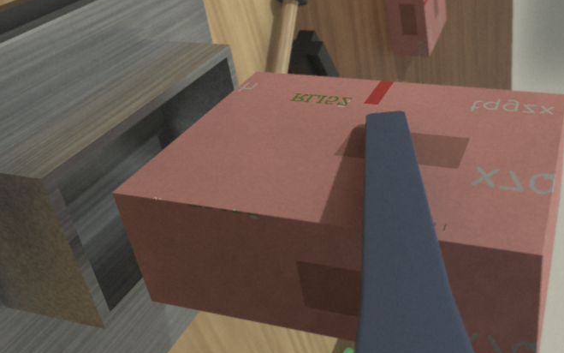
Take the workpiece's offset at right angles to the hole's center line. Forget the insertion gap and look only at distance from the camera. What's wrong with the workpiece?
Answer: Too close to the camera.
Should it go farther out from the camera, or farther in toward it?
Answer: Farther out from the camera, 4.4 mm.
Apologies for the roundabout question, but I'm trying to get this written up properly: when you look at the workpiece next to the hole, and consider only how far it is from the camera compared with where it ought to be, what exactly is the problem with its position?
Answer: It's too close to the camera
